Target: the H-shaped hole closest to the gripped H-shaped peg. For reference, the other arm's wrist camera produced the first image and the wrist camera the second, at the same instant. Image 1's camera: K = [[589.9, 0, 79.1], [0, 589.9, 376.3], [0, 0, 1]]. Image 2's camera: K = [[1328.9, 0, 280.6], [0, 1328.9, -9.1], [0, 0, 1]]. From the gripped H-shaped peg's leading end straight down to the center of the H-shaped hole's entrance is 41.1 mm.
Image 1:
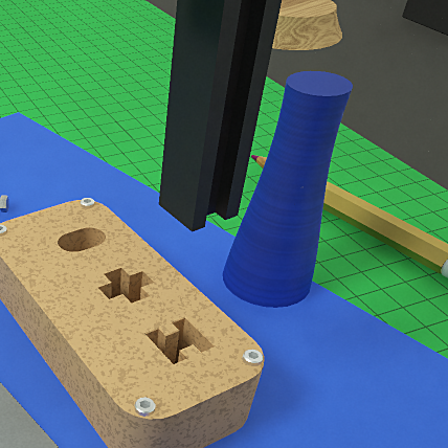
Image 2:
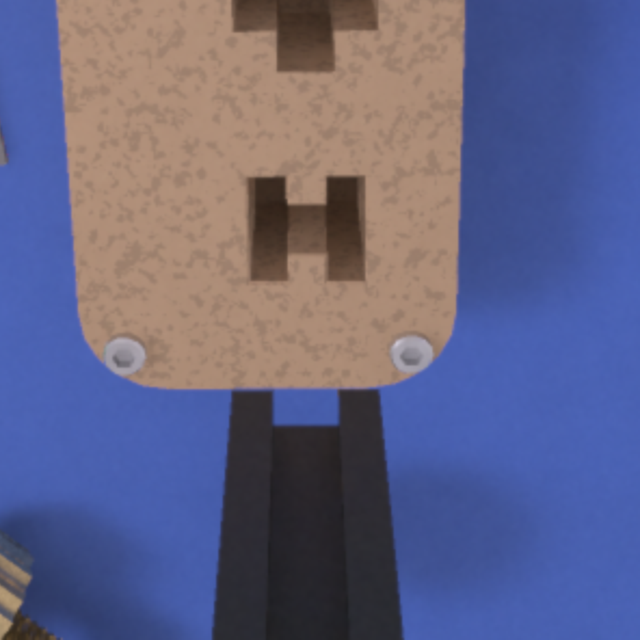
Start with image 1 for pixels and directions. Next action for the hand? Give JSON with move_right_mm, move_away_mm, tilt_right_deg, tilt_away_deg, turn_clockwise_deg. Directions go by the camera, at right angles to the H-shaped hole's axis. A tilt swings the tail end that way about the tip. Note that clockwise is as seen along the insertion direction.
{"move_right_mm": 0.3, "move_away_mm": 0.3, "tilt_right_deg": 0, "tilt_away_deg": 0, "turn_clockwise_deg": 0}
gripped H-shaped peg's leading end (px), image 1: (197, 212)
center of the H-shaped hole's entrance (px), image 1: (179, 339)
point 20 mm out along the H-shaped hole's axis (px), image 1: (188, 283)
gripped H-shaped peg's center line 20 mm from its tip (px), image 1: (209, 128)
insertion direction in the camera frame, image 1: [0.02, 0.68, 0.73]
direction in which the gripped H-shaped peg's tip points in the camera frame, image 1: [0.02, 0.68, 0.73]
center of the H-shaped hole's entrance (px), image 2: (307, 230)
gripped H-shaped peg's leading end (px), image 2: (306, 446)
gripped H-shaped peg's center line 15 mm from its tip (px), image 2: (307, 565)
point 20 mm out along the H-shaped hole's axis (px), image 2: (308, 321)
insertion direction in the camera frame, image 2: [0.01, -0.30, 0.95]
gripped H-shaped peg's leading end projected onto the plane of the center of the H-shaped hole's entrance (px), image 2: (303, 230)
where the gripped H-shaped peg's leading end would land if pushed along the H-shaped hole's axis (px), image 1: (178, 340)
